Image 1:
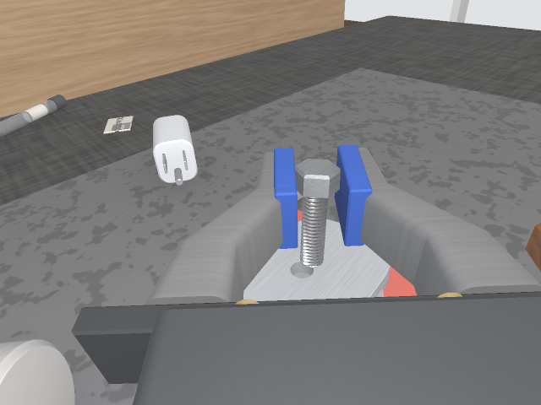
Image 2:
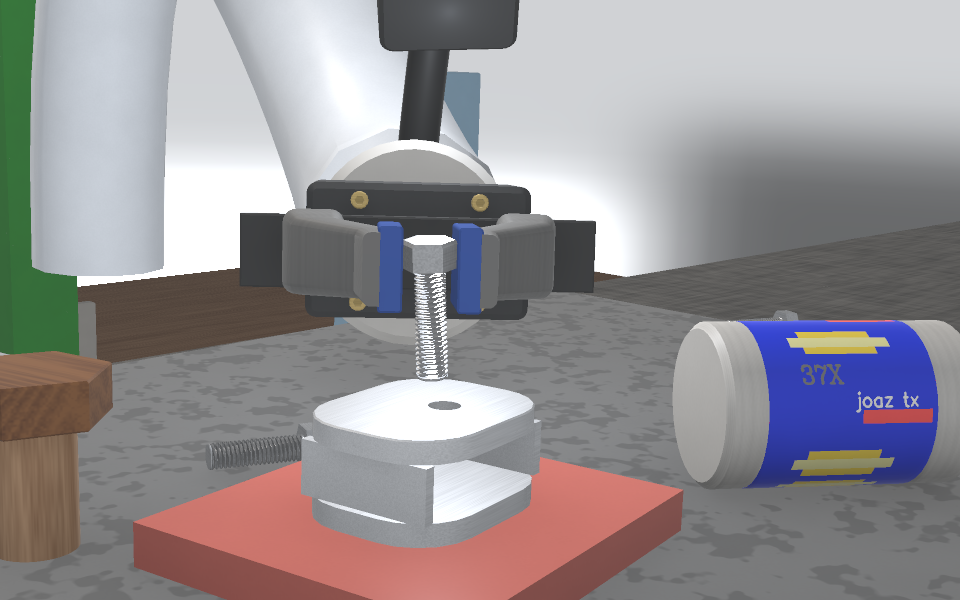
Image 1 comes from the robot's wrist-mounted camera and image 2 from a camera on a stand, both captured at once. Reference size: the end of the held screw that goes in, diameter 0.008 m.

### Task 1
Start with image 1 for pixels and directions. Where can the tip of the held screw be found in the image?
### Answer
(311, 260)
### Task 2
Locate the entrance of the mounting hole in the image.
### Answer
(302, 269)
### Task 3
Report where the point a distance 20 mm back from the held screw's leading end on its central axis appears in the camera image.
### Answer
(314, 210)
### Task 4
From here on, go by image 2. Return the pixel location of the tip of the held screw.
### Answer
(432, 376)
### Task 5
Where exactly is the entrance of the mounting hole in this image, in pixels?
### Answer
(444, 405)
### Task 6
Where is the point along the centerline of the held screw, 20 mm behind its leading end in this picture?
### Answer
(430, 299)
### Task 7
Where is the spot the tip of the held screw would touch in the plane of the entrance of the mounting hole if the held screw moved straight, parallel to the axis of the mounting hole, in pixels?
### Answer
(431, 402)
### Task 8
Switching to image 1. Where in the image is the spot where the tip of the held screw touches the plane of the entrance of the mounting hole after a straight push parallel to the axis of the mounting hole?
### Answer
(311, 274)
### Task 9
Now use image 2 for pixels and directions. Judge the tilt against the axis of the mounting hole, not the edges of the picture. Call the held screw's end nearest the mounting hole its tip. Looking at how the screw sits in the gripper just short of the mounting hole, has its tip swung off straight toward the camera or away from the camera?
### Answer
Its tip has swung 5° away from the camera.
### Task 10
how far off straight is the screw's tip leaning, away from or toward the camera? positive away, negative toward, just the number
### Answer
+5°
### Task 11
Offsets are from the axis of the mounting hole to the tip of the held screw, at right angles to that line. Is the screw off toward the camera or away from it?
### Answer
away
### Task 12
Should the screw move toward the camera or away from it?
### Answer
toward
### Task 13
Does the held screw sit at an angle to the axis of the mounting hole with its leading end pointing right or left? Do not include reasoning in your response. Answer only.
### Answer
Right
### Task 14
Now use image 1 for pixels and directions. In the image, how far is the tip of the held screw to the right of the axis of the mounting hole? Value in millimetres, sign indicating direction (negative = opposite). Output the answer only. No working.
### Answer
3.3
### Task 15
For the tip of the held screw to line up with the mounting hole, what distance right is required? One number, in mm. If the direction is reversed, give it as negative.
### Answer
-3.3
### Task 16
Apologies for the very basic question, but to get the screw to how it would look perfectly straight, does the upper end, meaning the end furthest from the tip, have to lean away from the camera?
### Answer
No
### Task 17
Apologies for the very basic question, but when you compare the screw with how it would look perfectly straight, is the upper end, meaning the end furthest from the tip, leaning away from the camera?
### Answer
Yes
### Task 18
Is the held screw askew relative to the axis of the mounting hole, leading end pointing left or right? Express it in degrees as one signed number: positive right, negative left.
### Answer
-2
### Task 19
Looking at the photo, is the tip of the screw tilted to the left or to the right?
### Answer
To the left.
